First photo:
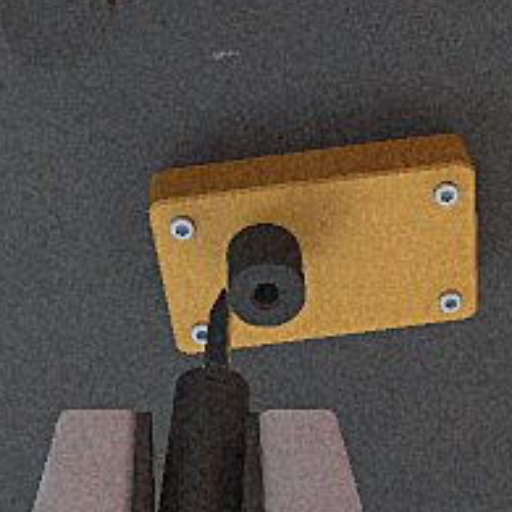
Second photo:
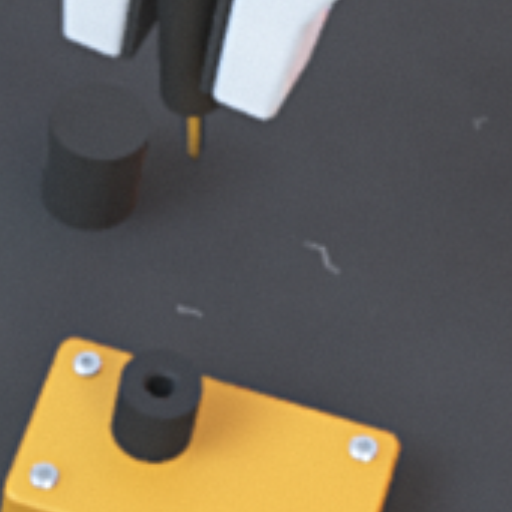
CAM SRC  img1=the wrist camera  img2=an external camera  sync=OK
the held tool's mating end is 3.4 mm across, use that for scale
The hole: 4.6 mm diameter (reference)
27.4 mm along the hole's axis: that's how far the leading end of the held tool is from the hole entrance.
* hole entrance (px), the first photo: (267, 296)
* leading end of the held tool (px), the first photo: (224, 288)
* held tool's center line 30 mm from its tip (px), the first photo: (205, 459)
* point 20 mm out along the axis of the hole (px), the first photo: (273, 370)
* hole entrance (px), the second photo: (161, 383)
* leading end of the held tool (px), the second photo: (194, 162)
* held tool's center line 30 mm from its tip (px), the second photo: (192, 44)
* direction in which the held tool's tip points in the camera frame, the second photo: [0.13, 0.44, 0.89]
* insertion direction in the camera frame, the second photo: [-0.02, 0.53, 0.85]
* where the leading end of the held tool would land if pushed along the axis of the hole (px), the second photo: (171, 272)
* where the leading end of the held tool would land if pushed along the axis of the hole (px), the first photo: (220, 189)

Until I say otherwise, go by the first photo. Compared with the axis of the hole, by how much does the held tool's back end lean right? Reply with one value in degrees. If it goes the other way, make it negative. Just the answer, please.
-6

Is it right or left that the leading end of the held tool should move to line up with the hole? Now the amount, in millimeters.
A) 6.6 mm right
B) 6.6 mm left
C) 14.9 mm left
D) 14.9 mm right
A

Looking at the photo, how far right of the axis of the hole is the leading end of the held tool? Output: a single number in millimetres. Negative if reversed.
-6.6

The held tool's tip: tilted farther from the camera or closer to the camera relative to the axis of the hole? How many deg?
closer, 9°

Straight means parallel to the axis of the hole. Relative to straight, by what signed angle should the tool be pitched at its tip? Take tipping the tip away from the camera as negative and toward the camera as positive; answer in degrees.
-9°

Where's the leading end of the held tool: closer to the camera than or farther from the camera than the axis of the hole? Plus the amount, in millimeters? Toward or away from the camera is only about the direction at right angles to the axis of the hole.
closer, 21.6 mm

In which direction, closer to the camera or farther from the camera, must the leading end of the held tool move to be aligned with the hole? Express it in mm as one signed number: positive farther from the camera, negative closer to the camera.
21.6
